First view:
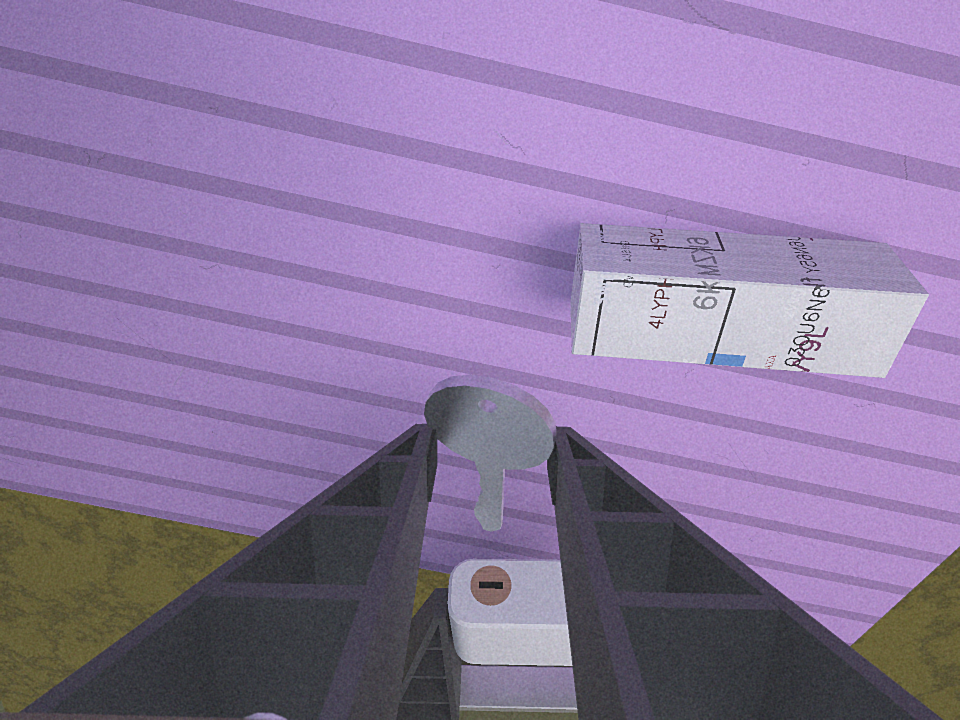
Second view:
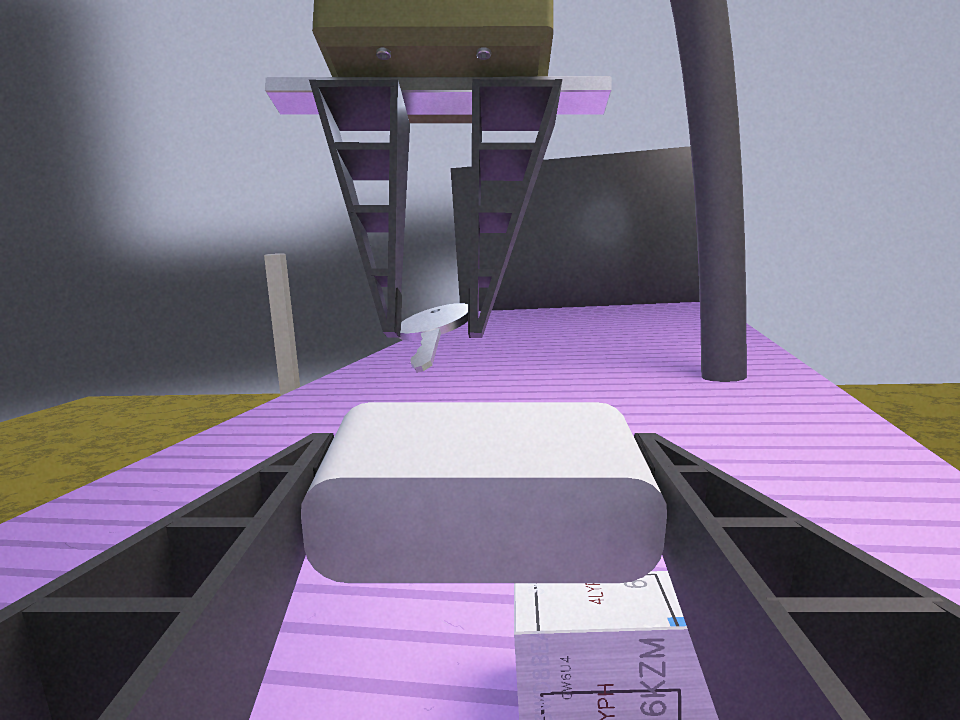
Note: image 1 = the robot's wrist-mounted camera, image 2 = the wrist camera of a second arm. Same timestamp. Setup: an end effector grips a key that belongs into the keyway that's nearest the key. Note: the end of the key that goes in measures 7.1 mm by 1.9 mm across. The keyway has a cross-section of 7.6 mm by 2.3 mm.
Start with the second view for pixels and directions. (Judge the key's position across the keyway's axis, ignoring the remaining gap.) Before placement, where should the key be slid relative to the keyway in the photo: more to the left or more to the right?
It should be slid more to the right.
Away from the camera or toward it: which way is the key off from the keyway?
toward
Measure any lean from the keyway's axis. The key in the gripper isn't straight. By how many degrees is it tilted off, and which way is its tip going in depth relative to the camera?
2.0°, tip away from the camera
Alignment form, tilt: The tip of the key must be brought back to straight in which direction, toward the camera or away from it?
The tip must be brought back 2.0° toward the camera.
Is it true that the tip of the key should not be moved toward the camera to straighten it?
No
